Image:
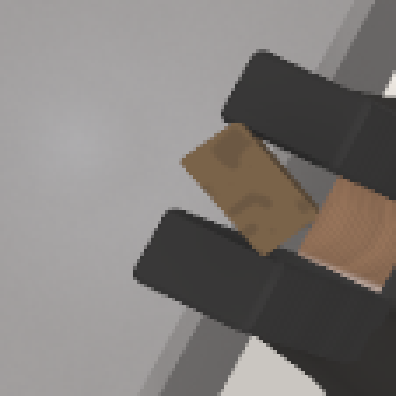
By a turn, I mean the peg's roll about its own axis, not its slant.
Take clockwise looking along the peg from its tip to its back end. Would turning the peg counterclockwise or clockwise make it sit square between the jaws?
Counterclockwise
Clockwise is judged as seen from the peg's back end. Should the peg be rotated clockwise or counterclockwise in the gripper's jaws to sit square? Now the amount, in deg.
Clockwise, 25°
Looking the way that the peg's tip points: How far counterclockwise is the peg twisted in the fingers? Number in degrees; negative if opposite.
+25
